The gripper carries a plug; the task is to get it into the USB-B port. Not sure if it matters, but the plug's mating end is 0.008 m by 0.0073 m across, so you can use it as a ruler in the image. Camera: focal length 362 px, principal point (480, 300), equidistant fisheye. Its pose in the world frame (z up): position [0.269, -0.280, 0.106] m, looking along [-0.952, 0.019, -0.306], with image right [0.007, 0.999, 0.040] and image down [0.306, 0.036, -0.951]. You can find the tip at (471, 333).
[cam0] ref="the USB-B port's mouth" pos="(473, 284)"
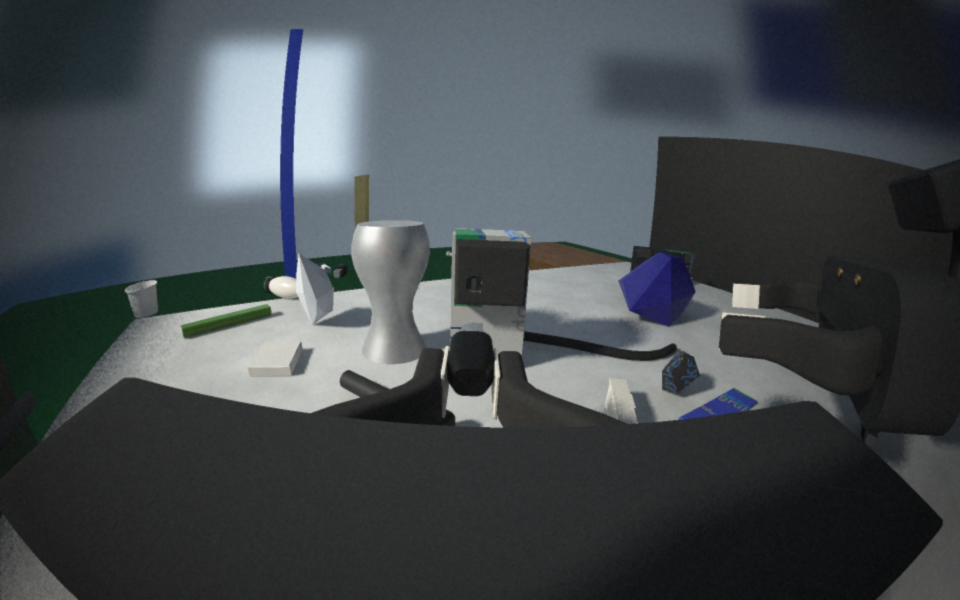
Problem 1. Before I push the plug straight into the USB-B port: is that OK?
Yes. It's lined up and straight, so guide it straight in.
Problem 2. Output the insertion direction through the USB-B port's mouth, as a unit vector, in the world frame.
[-1.00, 0.00, 0.00]
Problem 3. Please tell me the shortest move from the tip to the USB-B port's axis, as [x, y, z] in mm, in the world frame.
[0.0, 0.0, 0.0]
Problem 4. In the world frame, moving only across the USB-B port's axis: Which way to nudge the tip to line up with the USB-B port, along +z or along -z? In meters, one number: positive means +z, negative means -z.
0.0000
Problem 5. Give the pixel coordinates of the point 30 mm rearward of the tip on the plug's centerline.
(470, 376)
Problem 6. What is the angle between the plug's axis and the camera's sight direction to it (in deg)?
23.1°
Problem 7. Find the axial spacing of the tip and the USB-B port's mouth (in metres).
0.0640 m
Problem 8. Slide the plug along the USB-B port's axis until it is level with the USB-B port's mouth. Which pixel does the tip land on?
(473, 284)
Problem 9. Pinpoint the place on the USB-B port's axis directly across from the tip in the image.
(471, 333)
